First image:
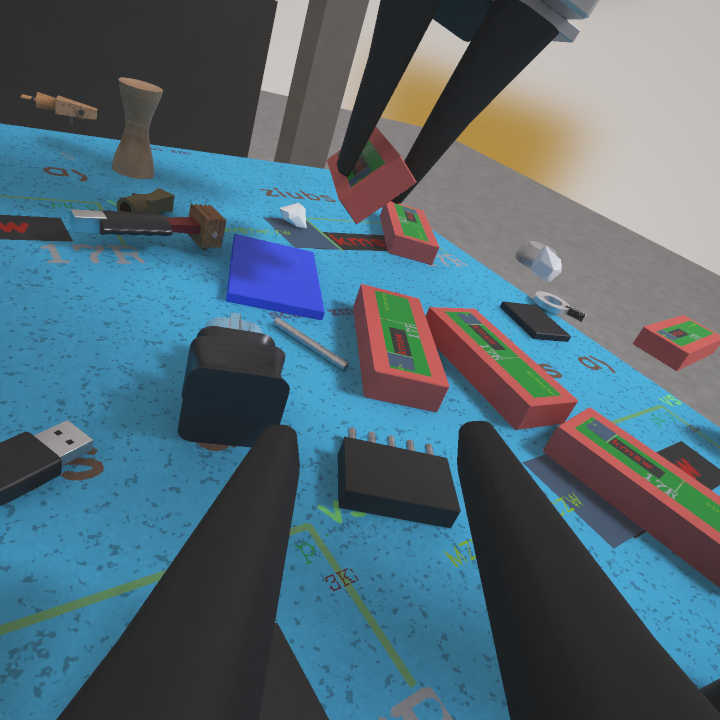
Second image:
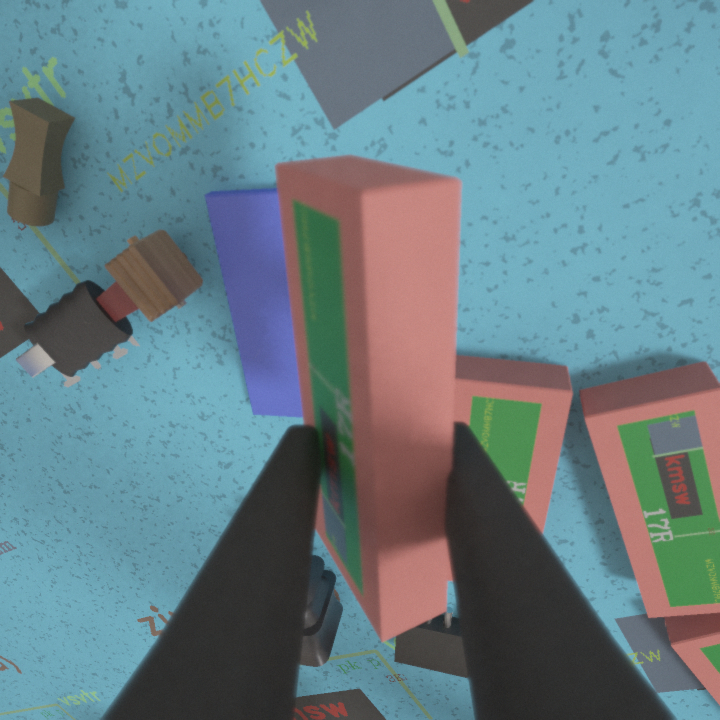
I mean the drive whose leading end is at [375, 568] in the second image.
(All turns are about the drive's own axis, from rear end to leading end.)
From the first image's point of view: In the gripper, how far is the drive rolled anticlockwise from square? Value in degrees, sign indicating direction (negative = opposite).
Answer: -27
